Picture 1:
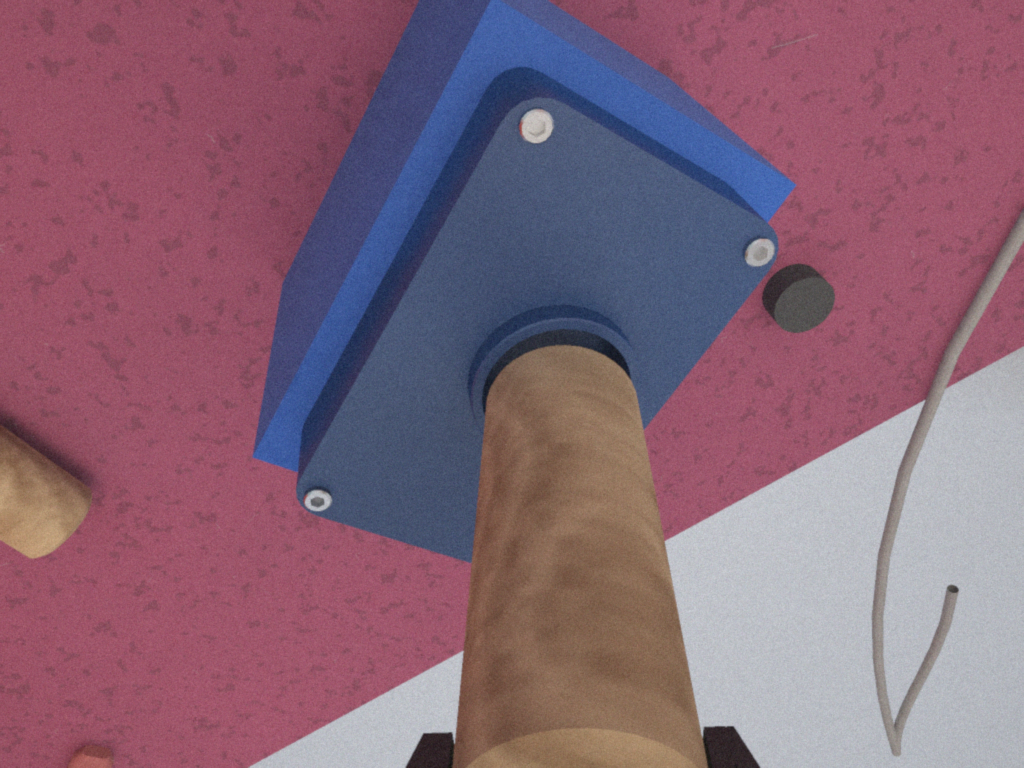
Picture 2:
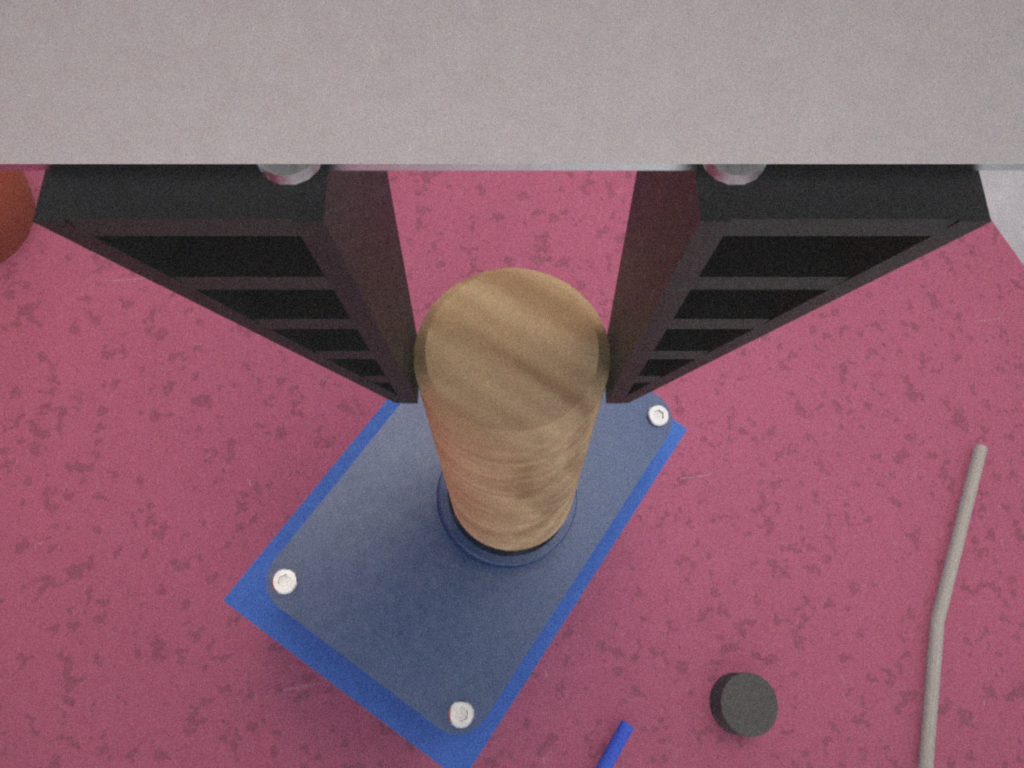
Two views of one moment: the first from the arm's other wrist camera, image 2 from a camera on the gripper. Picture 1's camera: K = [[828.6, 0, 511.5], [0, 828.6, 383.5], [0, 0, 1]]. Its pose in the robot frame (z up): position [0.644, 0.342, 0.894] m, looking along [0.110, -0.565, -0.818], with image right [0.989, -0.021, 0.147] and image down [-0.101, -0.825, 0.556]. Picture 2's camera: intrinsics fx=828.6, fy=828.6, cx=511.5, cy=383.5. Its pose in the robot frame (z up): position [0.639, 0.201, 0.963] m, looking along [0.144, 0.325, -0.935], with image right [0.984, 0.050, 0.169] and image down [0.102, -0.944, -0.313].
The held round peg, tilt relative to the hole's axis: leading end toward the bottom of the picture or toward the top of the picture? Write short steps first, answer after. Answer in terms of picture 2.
Leading end at [512, 490]
50 mm back along its center line: [512, 427]
If it were straight, that would be at [555, 441]
The difference has a component of 13.5 px toward the top of the picture
At about 4.95 px/mm, that's 13.5 / 4.95 = 2.7 mm
Its tail end leans asin(2.7 / 50) = 3° that way, so its leading end points toward the bottom of the picture
=> down
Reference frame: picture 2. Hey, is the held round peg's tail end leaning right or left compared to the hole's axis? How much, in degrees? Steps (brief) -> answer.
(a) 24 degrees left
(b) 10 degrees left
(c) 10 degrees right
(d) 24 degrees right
Leading end at [512, 490]
50 mm back along its center line: [512, 427]
If it were straight, that would be at [555, 441]
The difference has a component of 42.3 px left
At about 5.03 px/mm, that's 42.3 / 5.03 = 8.4 mm
Its tail end leans asin(8.4 / 50) = 10° that way, so its leading end points right
=> b
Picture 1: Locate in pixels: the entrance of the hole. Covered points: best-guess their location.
[557, 394]
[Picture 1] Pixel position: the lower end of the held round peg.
[561, 406]
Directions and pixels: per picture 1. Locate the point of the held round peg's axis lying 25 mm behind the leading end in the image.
[565, 483]
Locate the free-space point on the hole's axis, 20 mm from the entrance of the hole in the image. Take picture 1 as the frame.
[577, 455]
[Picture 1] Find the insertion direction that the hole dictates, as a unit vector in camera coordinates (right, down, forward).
[-0.15, -0.56, 0.82]
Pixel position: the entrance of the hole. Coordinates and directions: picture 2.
[508, 494]
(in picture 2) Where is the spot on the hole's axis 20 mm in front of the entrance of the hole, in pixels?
[523, 477]
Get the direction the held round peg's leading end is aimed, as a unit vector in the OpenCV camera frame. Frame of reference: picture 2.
[0.00, 0.37, 0.93]
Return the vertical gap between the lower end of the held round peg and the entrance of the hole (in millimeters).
4.1
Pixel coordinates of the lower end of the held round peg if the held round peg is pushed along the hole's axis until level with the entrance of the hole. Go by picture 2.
[509, 494]
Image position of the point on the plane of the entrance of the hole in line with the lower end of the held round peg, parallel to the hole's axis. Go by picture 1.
[557, 394]
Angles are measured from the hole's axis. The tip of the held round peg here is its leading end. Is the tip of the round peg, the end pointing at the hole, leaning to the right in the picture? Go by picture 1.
Yes
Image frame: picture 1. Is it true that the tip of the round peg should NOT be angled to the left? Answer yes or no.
no
